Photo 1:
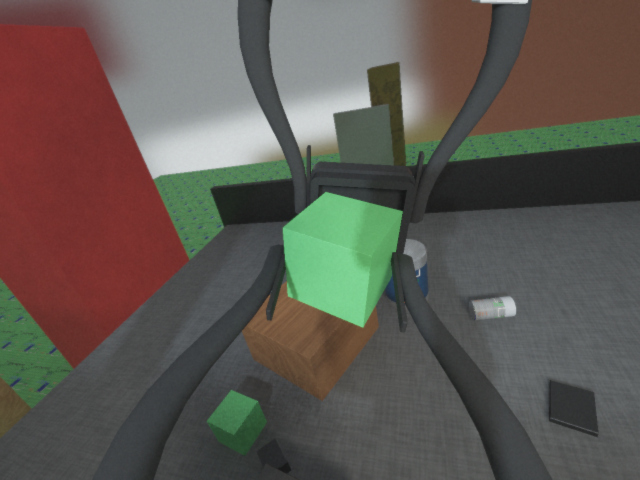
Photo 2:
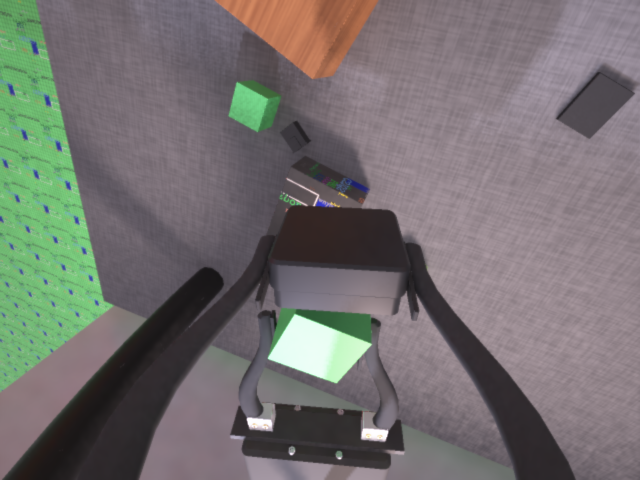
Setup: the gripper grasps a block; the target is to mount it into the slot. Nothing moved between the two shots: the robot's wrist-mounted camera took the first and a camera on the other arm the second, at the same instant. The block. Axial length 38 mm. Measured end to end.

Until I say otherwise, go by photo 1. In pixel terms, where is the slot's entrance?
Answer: (358, 226)
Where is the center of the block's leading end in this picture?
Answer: (359, 235)
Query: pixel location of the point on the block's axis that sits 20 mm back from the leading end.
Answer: (342, 256)
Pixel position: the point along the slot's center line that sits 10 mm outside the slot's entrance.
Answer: (358, 235)
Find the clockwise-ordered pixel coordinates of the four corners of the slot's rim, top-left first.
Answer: (318, 184), (407, 190), (394, 263), (316, 258)
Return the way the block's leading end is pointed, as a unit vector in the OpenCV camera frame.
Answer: [0.49, -0.50, 0.72]
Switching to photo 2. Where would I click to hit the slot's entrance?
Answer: (337, 274)
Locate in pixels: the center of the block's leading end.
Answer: (336, 298)
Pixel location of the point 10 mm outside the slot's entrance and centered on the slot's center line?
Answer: (336, 290)
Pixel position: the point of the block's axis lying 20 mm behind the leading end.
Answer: (320, 322)
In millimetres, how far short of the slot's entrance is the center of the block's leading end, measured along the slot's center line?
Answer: 13.6 mm
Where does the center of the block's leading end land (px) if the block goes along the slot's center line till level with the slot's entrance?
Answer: (337, 277)
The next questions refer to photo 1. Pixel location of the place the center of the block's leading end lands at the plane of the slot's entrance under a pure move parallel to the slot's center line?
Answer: (359, 223)
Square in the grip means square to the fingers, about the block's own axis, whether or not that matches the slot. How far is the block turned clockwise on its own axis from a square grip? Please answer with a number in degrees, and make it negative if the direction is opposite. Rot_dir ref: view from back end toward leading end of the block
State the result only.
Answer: -1
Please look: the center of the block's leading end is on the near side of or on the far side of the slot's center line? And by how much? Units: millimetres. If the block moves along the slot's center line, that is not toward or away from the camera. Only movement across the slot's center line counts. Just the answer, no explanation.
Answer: 2.0 mm to the near side
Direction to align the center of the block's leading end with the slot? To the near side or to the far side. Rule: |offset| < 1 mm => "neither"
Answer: Far side
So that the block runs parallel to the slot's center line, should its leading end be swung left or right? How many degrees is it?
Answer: 24° left
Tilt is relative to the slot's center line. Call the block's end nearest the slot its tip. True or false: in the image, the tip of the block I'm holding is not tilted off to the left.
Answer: True
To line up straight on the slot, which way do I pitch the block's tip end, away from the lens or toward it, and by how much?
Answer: Away from the lens, 3°
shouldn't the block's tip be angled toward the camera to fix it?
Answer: no
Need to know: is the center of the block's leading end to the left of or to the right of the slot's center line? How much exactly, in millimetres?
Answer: 0.4 mm right
